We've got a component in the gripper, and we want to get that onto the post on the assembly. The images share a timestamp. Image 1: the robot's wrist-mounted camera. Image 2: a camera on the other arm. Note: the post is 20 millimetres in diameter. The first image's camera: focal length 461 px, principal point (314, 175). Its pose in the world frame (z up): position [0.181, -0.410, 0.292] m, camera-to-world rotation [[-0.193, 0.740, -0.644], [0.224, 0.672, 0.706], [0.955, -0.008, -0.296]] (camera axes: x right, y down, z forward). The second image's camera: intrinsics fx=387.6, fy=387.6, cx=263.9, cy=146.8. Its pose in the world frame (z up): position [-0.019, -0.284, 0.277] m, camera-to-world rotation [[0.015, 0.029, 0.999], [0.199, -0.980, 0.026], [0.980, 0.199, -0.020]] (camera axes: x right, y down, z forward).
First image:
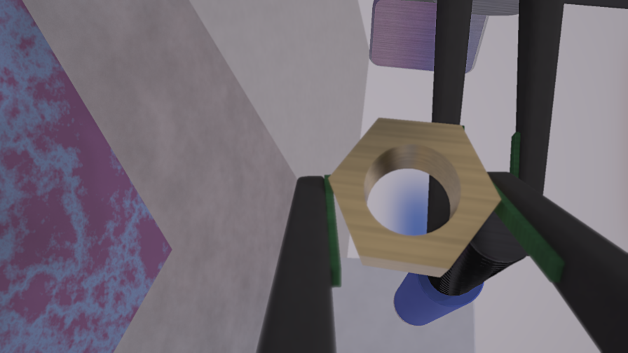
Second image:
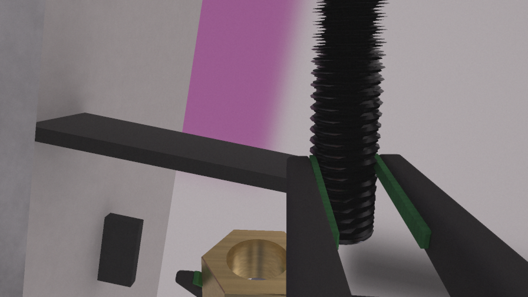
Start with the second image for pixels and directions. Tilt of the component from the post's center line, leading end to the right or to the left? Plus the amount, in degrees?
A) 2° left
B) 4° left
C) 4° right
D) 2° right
C

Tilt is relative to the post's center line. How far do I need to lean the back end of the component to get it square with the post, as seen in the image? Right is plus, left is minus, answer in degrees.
4°

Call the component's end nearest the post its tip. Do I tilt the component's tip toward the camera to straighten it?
No.

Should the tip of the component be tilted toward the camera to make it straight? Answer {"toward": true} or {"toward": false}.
{"toward": false}

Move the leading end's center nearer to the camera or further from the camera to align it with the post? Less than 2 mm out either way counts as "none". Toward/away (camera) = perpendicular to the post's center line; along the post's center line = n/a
none

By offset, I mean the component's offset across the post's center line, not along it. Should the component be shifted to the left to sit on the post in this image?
No

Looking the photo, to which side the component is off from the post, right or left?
Left

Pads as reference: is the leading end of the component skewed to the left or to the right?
right
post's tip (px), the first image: (501, 226)
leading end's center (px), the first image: (408, 207)
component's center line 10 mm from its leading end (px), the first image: (410, 197)
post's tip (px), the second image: (340, 229)
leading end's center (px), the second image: (257, 258)
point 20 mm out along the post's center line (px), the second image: (338, 283)
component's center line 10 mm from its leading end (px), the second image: (257, 282)
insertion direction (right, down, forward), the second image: [-0.02, -0.95, -0.30]
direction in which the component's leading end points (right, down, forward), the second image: [0.04, -0.92, -0.38]
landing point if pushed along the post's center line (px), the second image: (256, 226)
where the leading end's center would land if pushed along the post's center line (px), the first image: (403, 220)

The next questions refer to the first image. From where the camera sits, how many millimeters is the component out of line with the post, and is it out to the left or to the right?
26.1 mm, to the left

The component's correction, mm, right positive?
26.1 mm

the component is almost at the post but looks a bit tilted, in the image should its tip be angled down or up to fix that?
its tip should be angled down.

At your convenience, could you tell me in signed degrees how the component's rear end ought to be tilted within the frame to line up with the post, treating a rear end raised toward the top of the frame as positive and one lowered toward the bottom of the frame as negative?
+4°
